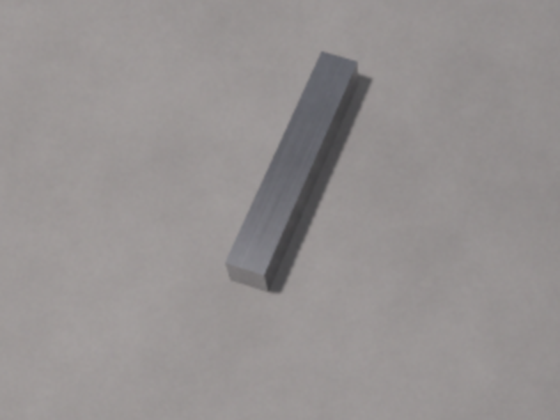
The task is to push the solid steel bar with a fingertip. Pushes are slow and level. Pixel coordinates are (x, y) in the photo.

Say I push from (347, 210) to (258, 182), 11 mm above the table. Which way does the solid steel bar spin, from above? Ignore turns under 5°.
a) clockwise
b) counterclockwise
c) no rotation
a
